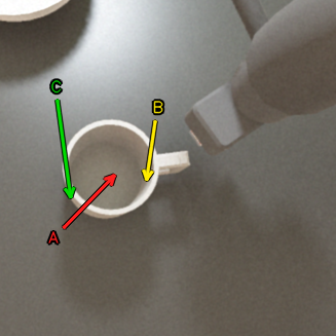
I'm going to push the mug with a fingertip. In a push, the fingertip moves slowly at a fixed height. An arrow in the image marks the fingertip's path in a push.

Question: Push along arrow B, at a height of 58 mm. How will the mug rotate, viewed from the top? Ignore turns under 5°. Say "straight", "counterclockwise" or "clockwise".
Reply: clockwise
